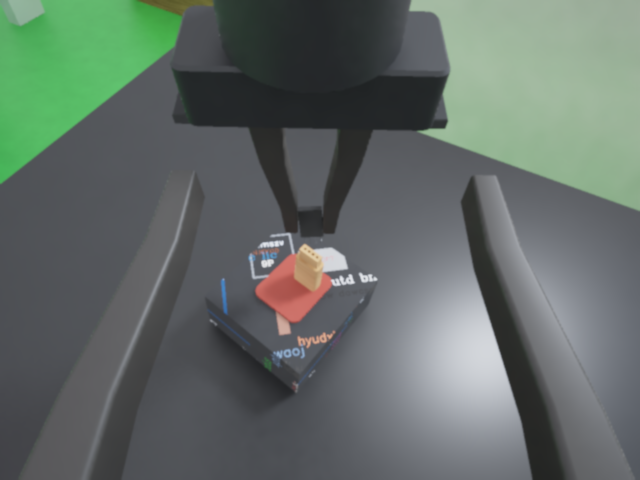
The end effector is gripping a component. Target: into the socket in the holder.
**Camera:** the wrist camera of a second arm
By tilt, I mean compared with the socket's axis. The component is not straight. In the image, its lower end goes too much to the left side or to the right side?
right

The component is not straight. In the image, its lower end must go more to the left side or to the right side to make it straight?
left

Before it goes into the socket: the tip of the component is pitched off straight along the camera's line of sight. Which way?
Toward the lens

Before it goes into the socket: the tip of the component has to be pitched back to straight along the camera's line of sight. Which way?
Away from the lens

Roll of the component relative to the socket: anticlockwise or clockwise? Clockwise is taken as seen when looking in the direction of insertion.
anticlockwise

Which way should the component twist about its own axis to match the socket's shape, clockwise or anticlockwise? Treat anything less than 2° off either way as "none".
clockwise
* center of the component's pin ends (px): (313, 243)
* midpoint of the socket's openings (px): (311, 253)
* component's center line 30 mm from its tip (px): (309, 210)
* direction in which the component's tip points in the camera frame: [0.06, 0.69, 0.72]
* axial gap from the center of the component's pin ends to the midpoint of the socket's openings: 10.9 mm
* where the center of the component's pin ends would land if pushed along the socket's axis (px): (311, 252)
